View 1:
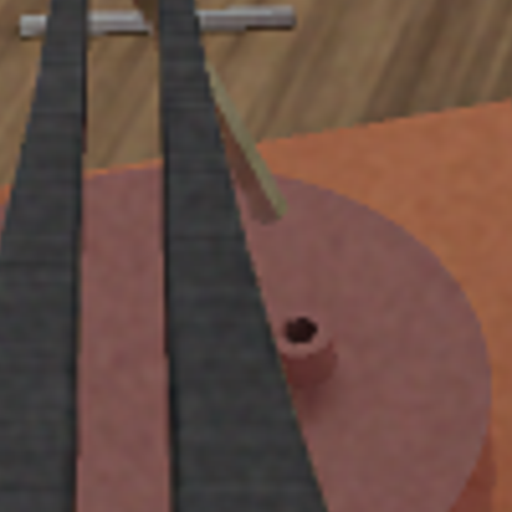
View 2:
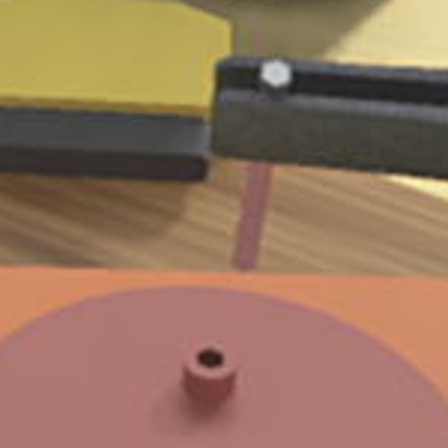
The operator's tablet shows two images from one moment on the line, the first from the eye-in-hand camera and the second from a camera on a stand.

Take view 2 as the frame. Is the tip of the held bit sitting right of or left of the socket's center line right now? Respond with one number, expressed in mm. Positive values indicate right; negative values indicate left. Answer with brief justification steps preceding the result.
Tip at (243, 261), socket at (210, 358)
Gap along the axis ≈ 17.6 mm
Pushed straight in, it lands at (235, 369)
Its miss has a component of 25.5 px right
Scale that way ≈ 8.13 px/mm
Offset = 25.5 / 8.13 = 3.1 mm
So: 3.1

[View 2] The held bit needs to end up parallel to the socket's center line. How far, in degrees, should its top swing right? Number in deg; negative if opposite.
-3

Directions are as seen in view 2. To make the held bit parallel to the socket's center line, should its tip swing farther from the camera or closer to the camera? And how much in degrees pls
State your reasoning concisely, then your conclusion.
Tip at (243, 261)
30 mm back along its center line: (267, 126)
If it were straight, that would be at (259, 69)
The difference has a component of 47.6 px closer to the camera
At about 5.43 px/mm, that's 47.6 / 5.43 = 8.8 mm
Its top leans asin(8.8 / 30) = 17° that way, so its tip points farther from the camera
So: Closer, 17°

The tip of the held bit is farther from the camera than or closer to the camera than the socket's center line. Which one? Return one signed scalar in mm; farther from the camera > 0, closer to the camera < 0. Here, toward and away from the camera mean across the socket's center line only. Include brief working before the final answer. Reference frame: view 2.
View 2: tip at (243, 261), socket at (210, 358)
View 1: tip at (271, 213), socket at (298, 330)
Let g be the gap along the axis, d the offset away from view 2's camera, and s the offset to the right in view 2
s ≈ 3.1 mm
In view 2 it looks 12.0 mm out along the axis: 0.74 g + 0.68 d = 12.0
In view 1 it looks -1.4 mm across the axis (right is positive): 1.0 d = -1.4
Solving: g = 17.5 mm, d = -1.4 mm
So: -1.4

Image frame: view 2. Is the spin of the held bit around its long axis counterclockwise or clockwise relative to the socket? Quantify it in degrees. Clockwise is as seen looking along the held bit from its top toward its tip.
Can't tell exactly from this view: somewhere between 17° clockwise and 16° counterclockwise. I'd look again from closer, or from another side.

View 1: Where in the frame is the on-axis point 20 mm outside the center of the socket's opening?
(281, 169)

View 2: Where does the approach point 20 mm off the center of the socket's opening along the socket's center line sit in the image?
(219, 236)

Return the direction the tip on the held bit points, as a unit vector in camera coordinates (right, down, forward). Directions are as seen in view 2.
[0.01, 0.65, 0.76]

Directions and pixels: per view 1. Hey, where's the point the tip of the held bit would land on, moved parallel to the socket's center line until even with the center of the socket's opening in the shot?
(287, 354)
